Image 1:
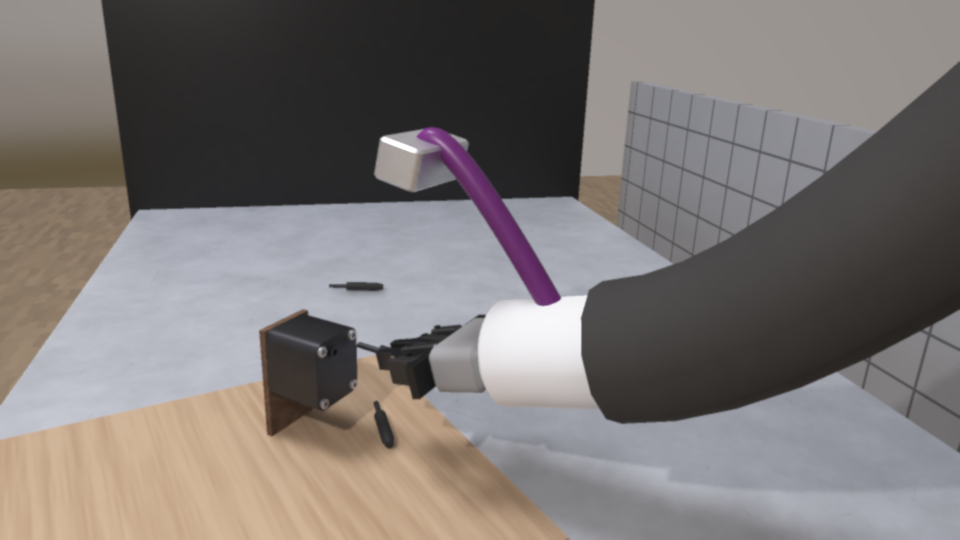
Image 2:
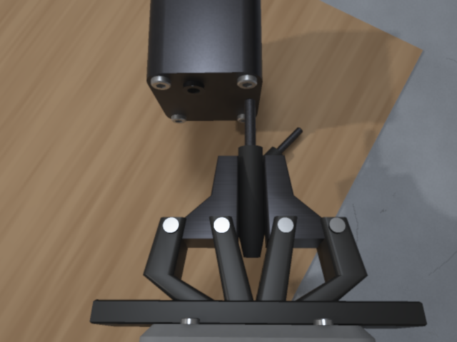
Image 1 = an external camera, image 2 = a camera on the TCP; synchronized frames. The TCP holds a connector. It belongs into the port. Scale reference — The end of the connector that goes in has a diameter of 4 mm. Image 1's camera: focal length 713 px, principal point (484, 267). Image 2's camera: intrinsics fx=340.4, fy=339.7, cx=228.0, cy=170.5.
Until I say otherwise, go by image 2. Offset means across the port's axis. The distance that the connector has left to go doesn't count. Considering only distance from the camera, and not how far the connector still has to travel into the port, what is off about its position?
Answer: It is too far from the camera
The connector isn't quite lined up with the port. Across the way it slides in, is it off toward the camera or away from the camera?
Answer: away
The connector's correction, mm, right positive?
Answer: -20.2 mm
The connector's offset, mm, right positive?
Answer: 20.2 mm
